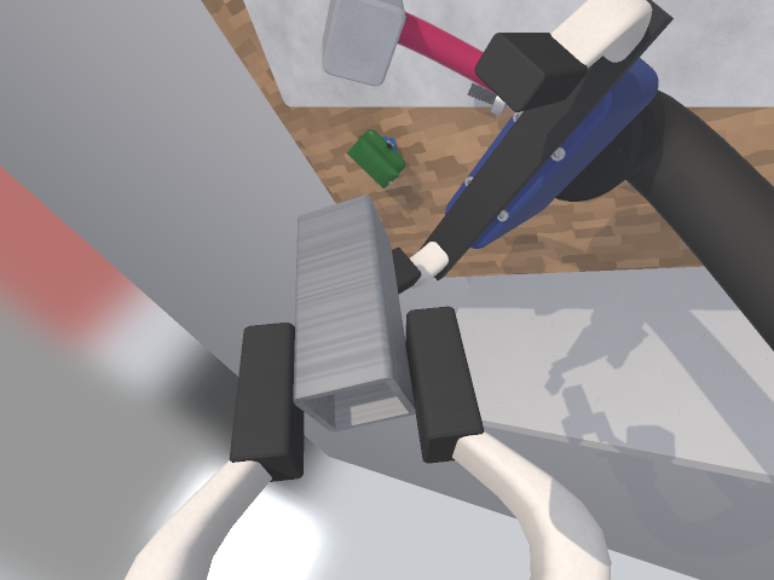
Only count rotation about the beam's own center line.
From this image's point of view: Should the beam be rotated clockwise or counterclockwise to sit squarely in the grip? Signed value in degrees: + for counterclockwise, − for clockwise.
-16
